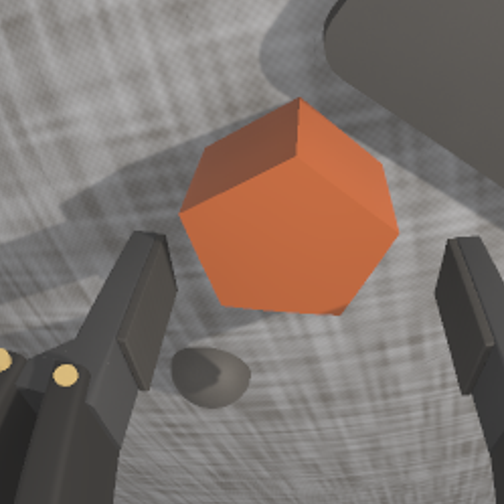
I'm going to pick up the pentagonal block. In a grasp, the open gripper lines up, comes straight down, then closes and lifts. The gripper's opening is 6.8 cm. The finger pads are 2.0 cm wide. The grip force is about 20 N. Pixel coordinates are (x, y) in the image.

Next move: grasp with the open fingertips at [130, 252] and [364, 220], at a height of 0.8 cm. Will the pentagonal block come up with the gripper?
No.
